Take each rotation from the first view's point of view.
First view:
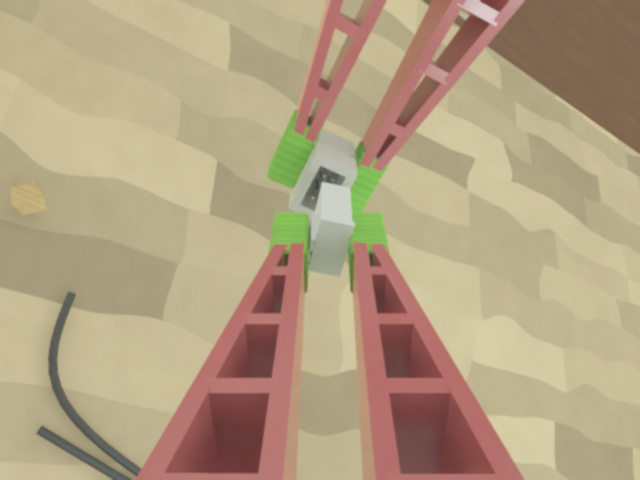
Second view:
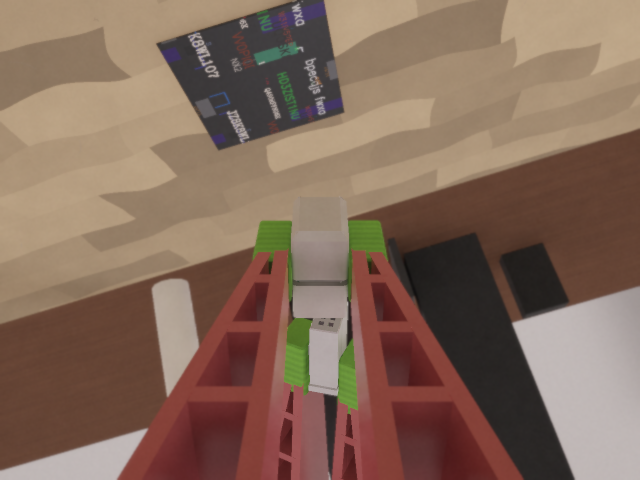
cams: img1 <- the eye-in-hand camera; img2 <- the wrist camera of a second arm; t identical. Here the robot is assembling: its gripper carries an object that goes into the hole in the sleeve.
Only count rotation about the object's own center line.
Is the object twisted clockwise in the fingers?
yes
